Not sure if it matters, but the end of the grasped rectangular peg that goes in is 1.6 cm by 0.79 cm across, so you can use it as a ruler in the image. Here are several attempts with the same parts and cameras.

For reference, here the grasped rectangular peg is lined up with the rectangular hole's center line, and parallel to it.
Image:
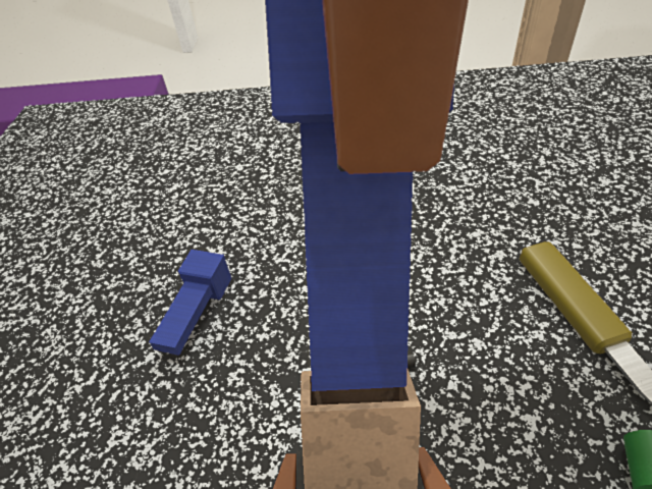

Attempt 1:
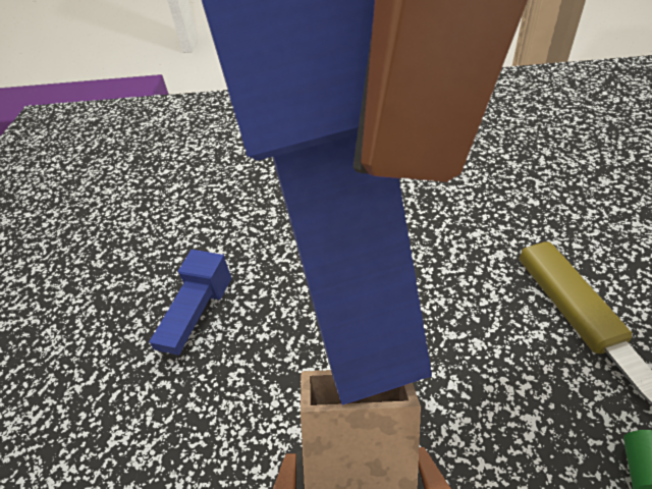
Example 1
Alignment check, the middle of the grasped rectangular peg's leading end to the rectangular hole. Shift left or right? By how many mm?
left, 4.1 mm
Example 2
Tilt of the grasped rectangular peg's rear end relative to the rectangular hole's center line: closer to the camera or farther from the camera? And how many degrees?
closer, 6 deg
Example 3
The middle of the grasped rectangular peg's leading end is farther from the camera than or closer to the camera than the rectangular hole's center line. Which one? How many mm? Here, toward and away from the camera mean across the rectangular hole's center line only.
0.0 mm
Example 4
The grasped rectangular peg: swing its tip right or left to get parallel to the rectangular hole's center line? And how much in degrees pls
left, 11 deg
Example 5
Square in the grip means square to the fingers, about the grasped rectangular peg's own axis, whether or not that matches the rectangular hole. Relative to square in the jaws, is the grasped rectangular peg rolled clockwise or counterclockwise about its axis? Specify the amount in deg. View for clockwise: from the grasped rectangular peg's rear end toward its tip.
clockwise, 11 deg
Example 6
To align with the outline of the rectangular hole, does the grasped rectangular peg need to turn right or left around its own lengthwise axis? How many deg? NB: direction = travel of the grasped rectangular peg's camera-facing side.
left, 9 deg
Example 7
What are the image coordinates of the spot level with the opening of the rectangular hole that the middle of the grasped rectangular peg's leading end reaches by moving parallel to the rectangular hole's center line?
(380, 388)

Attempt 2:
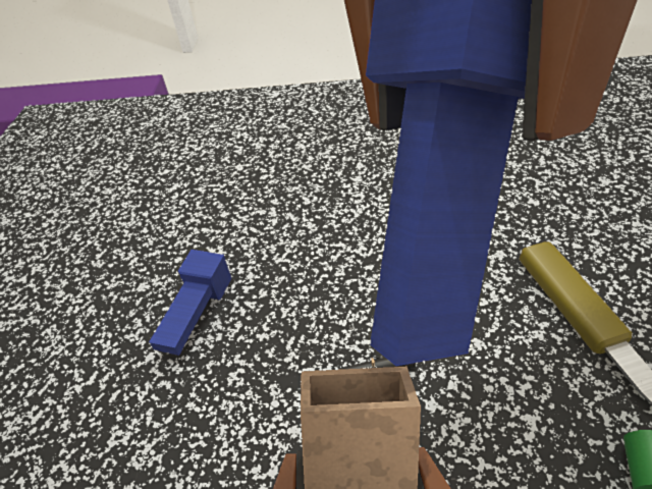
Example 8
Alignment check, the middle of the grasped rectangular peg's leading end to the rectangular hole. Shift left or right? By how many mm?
left, 10.9 mm
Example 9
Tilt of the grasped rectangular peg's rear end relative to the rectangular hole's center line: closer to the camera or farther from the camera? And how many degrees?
farther, 6 deg
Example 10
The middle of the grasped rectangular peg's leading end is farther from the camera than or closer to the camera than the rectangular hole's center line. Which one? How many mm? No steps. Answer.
farther, 3.8 mm
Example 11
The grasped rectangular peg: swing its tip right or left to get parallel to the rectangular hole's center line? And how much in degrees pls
right, 7 deg
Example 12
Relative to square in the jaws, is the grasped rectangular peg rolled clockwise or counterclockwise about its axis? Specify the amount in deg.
clockwise, 12 deg
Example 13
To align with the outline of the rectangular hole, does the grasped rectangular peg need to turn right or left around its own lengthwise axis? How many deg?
left, 26 deg
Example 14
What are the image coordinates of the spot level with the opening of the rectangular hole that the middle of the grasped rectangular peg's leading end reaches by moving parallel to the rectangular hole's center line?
(418, 378)

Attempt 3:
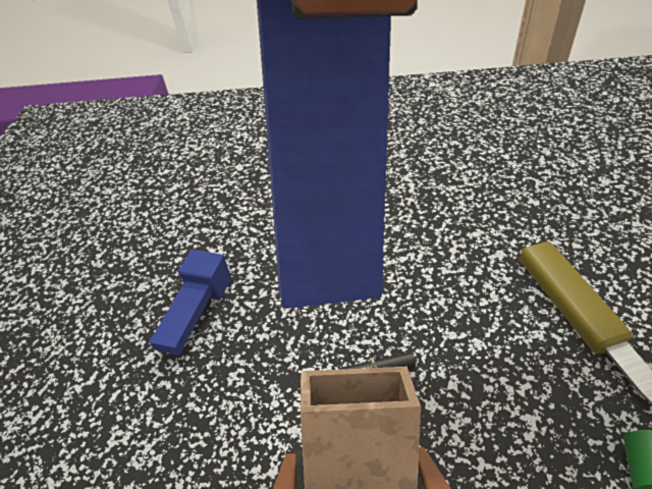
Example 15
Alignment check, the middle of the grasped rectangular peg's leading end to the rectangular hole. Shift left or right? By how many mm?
right, 4.6 mm
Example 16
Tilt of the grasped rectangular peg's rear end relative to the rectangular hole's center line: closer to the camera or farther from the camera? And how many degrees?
closer, 7 deg
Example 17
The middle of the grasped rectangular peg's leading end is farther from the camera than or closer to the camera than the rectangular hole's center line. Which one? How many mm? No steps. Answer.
0.0 mm
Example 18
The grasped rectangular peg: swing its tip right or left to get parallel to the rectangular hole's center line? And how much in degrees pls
0 deg
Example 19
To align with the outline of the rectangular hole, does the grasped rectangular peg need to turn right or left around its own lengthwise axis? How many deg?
left, 8 deg
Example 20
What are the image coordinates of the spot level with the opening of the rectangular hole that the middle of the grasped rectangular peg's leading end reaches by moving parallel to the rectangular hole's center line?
(331, 387)

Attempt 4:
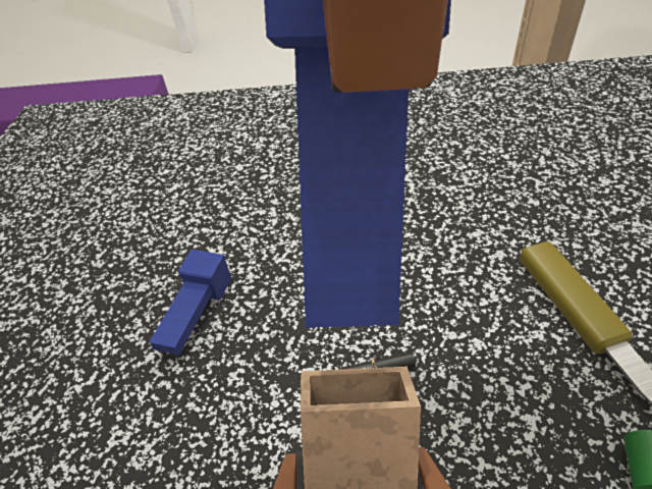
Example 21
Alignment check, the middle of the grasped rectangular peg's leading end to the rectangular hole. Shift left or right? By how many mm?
right, 1.1 mm
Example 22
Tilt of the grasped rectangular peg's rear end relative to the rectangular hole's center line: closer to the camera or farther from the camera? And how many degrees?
closer, 3 deg
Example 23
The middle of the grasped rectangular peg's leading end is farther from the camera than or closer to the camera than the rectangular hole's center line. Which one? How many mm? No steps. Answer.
farther, 4.4 mm
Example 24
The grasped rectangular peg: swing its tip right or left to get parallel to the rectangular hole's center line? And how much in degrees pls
right, 1 deg
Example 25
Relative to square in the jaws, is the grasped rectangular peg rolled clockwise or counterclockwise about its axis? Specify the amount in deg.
0 deg
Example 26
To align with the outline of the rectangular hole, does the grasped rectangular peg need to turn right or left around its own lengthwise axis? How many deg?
0 deg
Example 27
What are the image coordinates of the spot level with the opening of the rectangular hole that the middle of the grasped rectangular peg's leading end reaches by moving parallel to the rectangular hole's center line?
(351, 373)

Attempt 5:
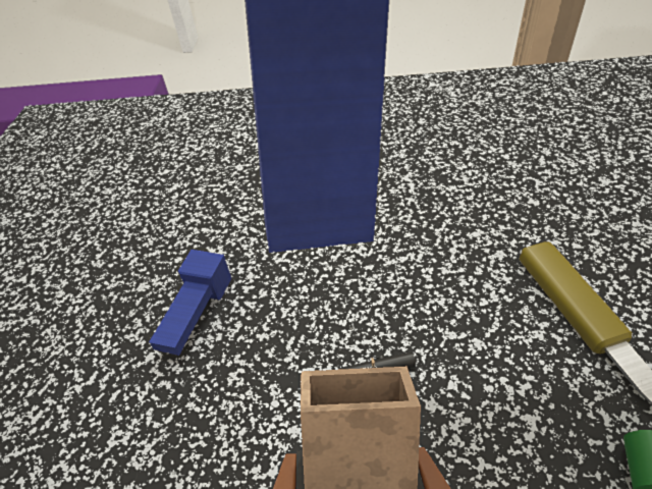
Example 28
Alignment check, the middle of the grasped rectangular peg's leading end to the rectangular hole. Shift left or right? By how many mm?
right, 6.0 mm
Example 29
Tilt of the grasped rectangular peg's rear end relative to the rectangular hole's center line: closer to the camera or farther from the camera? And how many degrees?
closer, 16 deg
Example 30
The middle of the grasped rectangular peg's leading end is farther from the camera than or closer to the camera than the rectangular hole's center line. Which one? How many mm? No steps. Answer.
closer, 0.7 mm
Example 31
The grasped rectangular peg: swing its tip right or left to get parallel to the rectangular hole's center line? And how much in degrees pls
right, 2 deg
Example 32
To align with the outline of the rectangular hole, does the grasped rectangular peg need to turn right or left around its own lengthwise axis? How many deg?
left, 8 deg
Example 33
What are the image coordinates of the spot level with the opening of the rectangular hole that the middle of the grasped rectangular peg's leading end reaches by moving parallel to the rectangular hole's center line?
(323, 390)

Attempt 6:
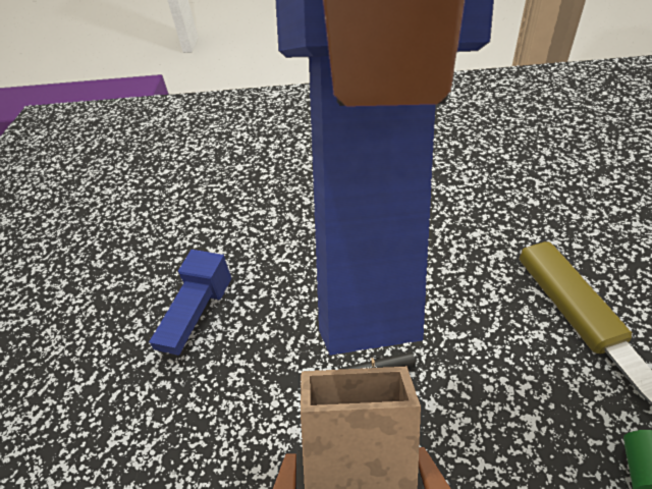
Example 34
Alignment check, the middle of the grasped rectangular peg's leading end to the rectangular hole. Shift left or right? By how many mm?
left, 2.2 mm
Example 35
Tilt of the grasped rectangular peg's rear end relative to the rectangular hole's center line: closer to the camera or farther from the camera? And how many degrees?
closer, 2 deg
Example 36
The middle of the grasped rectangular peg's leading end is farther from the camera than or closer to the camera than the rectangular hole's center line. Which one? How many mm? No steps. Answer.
closer, 0.2 mm
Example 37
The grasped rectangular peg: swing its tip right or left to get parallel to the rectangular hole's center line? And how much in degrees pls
0 deg
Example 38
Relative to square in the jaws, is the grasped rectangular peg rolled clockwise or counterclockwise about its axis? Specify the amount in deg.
counterclockwise, 20 deg
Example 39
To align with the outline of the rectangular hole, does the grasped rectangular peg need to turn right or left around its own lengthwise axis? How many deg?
left, 11 deg
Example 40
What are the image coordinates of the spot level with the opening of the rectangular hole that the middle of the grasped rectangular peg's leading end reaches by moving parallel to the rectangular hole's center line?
(369, 388)

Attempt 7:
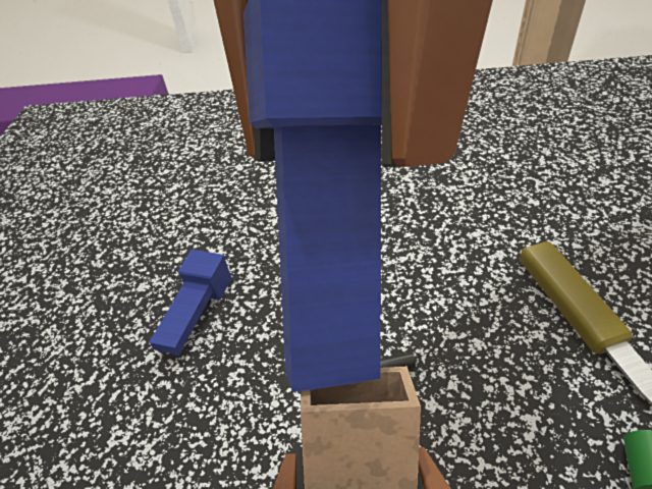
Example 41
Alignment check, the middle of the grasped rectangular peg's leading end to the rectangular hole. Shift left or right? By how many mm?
right, 4.5 mm
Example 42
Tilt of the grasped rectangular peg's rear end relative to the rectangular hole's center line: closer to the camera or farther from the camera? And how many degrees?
farther, 6 deg
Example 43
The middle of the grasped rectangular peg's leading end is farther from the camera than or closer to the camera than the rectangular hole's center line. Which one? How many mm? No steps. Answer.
farther, 2.8 mm
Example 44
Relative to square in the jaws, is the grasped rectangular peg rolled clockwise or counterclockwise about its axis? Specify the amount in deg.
clockwise, 28 deg
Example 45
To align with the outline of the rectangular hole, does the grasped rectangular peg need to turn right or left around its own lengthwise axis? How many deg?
left, 13 deg
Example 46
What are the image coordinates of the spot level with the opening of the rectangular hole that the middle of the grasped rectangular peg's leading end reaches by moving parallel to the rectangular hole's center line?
(331, 378)
